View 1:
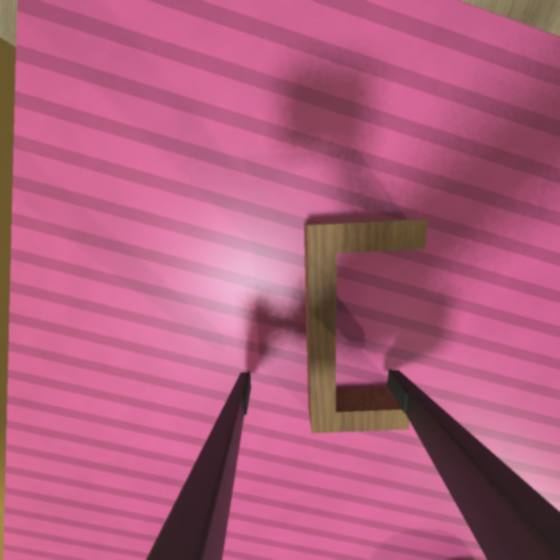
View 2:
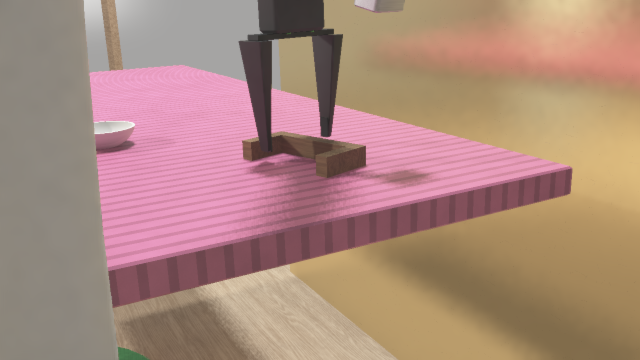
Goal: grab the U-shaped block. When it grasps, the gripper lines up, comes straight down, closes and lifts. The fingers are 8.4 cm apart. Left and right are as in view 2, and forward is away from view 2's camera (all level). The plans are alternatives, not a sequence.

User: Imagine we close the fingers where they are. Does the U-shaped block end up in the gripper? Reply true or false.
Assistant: true

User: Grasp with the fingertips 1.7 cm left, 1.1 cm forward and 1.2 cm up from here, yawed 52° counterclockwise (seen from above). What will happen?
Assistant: The fingers miss it, and close on air.

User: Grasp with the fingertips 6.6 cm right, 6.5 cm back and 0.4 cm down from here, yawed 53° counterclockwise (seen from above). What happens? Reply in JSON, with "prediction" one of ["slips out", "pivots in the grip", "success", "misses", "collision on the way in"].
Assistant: {"prediction": "slips out"}

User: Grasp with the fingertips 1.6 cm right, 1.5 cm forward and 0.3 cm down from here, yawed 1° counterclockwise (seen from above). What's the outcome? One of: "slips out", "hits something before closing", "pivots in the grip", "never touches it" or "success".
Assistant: success

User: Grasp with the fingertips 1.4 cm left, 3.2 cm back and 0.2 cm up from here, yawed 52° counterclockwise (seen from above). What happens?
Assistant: A finger hits the U-shaped block on the way in.

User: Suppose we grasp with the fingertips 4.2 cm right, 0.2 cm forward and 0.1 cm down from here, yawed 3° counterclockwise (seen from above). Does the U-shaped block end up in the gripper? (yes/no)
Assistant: yes

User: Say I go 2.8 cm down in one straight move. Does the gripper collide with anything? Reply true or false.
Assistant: true

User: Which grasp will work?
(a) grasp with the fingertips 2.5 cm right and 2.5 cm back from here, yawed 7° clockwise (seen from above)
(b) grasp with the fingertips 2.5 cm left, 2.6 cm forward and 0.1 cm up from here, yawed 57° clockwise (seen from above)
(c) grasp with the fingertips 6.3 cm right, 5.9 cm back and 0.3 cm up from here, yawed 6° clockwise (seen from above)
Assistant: (a)

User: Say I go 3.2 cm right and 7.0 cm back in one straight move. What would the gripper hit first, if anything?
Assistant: Nothing

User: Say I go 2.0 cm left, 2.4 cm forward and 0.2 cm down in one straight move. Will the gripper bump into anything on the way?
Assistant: Yes

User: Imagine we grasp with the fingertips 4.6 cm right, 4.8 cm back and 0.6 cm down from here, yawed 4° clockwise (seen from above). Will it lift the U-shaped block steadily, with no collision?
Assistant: Yes

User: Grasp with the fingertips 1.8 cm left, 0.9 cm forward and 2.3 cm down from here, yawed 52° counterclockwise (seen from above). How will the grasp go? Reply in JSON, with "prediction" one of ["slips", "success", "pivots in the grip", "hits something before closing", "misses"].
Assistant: {"prediction": "hits something before closing"}
